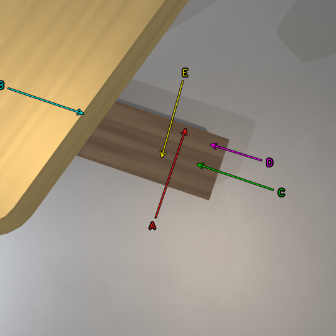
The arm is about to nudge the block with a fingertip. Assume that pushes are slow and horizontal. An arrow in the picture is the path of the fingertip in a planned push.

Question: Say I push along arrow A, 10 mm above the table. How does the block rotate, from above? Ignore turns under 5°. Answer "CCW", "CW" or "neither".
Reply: CCW
